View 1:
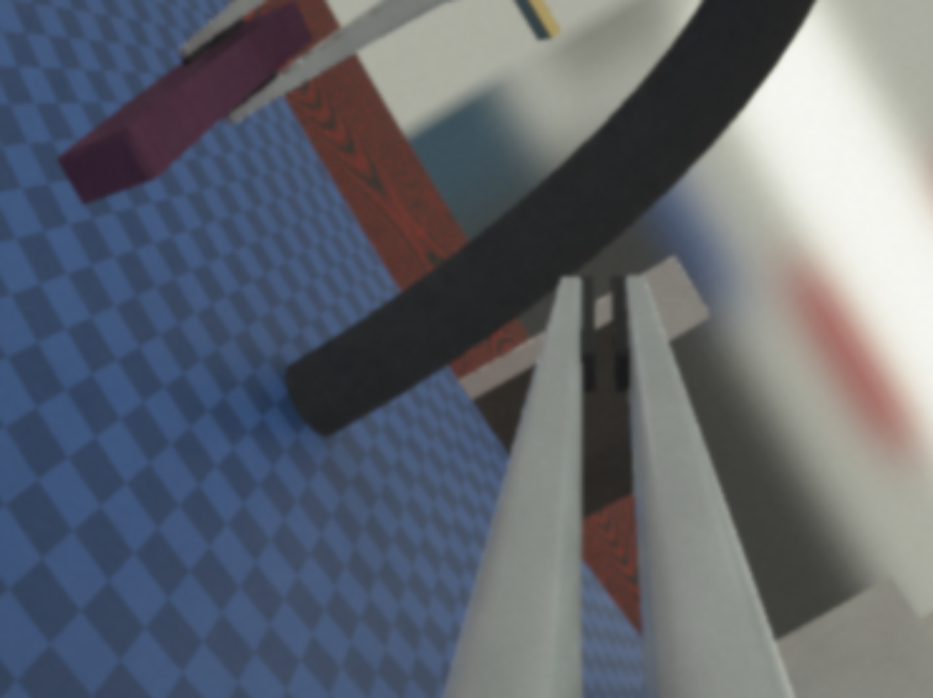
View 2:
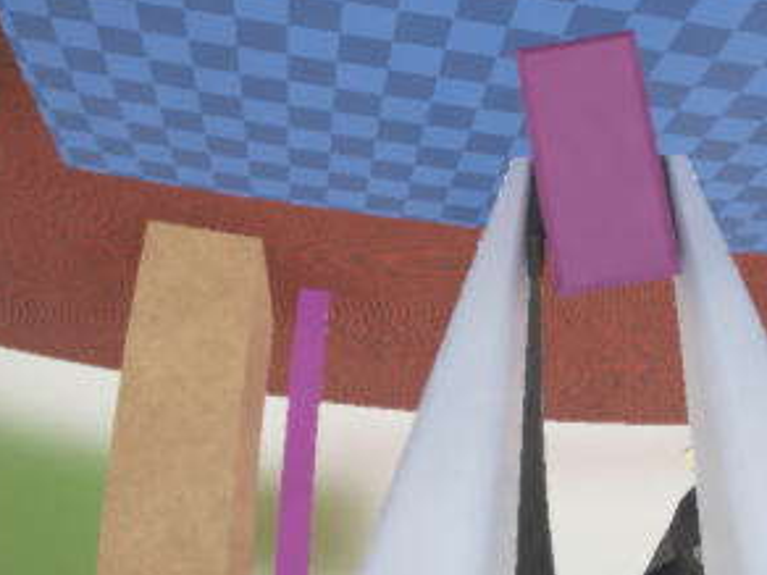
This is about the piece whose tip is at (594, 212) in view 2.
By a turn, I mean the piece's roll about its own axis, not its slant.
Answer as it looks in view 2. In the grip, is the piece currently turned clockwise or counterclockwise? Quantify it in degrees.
Counterclockwise, 9°
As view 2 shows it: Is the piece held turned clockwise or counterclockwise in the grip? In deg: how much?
Counterclockwise, 9°
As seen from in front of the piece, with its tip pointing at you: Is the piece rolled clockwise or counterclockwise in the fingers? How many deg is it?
Clockwise, 9°
